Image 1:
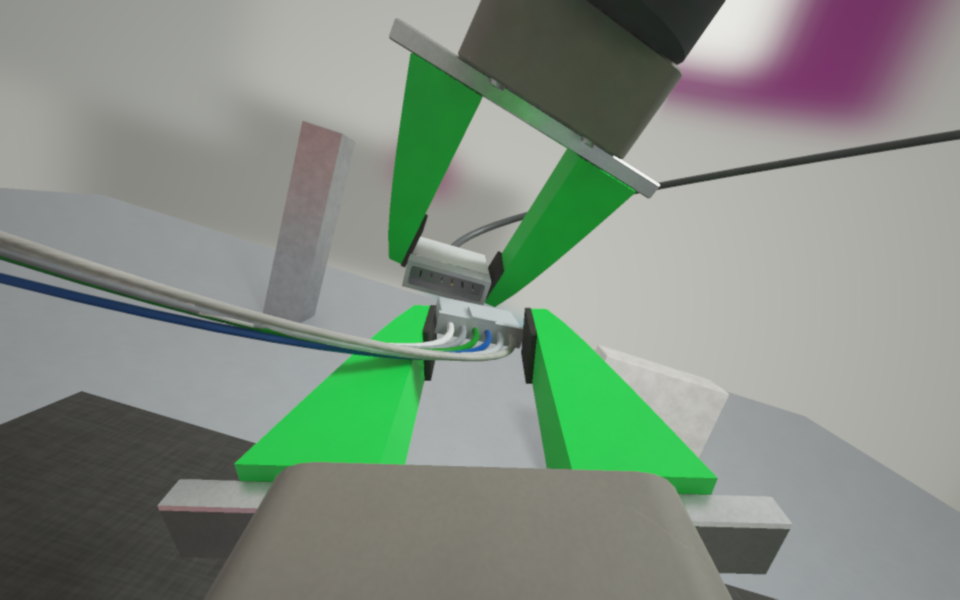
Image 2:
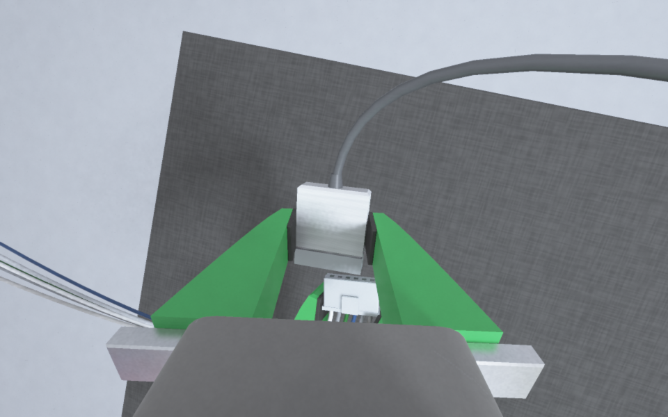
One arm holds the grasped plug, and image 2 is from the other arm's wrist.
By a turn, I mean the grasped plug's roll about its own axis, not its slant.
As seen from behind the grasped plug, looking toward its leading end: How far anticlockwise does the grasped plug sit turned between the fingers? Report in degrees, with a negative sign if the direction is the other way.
-14
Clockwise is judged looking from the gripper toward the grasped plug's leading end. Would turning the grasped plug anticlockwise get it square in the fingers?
yes
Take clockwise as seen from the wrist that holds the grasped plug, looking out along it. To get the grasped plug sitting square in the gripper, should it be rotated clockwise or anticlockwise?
anticlockwise
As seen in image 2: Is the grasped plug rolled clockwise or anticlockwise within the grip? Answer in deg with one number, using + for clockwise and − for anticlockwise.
-14
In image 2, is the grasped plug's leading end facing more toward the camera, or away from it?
toward
